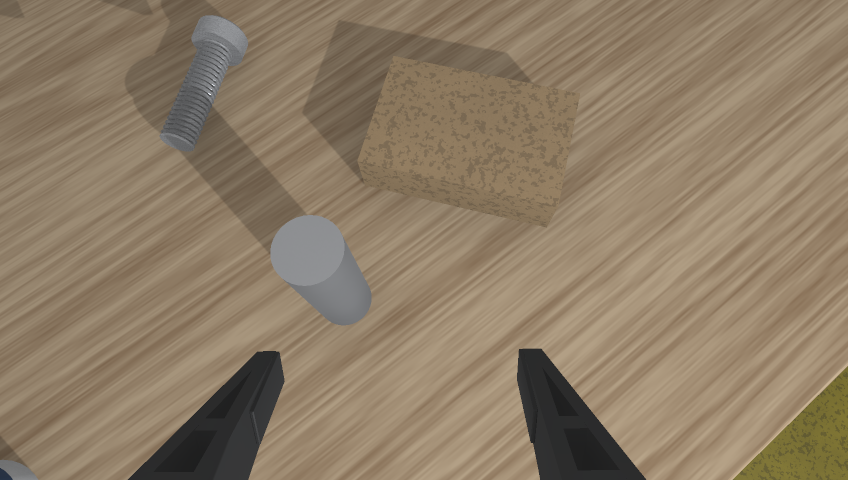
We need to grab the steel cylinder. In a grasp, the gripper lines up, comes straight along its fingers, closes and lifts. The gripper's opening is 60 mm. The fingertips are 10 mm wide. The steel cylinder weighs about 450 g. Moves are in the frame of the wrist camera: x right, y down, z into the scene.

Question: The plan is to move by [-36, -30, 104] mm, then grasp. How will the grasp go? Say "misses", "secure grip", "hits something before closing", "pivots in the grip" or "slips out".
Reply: secure grip

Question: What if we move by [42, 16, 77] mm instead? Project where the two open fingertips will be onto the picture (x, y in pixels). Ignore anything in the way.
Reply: [436, 360] and [586, 358]

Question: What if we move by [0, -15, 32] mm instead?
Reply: [310, 293] and [499, 291]

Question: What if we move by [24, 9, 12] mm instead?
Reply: [381, 386] and [597, 384]

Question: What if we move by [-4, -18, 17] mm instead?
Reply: [284, 290] and [492, 288]

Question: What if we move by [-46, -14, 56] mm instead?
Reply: [198, 289] and [363, 287]

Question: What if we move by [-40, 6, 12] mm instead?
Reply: [151, 375] and [365, 373]
